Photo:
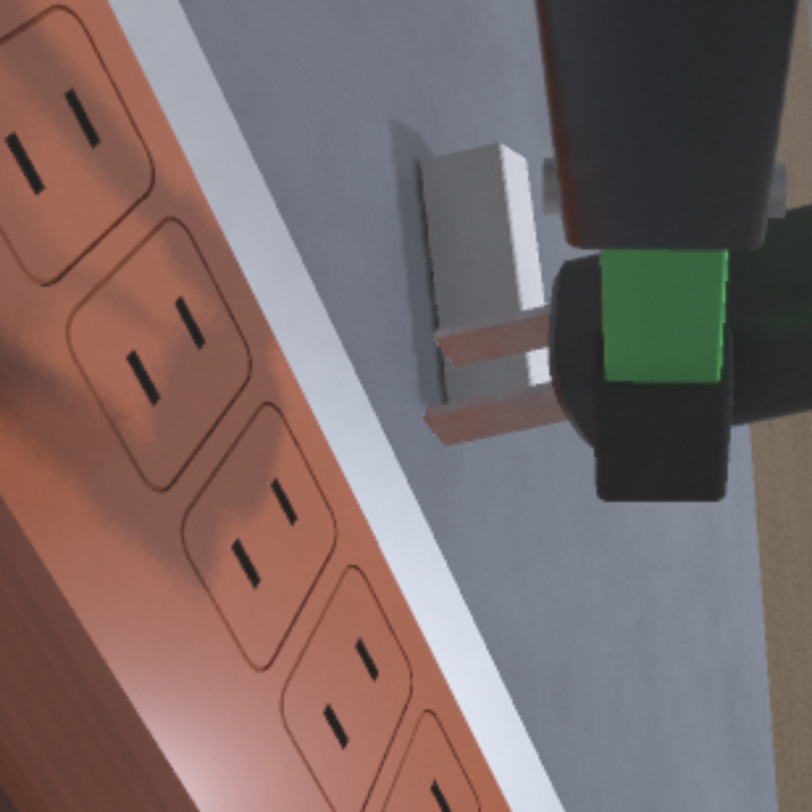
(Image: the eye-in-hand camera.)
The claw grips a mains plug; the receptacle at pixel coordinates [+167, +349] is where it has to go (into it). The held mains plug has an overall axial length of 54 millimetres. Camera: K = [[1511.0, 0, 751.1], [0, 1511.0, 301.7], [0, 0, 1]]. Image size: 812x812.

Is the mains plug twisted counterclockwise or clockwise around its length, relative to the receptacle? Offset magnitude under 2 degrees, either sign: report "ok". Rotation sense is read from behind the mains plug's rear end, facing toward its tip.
counterclockwise
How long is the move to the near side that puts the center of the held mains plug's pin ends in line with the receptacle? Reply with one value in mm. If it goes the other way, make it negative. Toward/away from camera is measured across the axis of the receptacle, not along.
18.7
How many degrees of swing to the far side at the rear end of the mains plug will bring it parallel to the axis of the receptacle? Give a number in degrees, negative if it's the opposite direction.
-1
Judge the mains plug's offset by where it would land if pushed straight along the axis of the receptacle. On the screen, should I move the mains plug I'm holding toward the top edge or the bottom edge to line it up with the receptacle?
top
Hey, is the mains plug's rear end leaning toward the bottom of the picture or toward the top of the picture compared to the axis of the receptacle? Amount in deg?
1 degree up
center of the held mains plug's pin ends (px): (437, 388)
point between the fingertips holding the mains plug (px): (663, 357)
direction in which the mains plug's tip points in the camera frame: [-0.96, 0.21, 0.20]
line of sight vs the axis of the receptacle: 56 degrees
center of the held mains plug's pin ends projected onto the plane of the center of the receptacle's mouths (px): (270, 421)
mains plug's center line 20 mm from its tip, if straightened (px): (583, 358)
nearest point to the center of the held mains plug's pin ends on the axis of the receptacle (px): (349, 310)
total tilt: 2 degrees
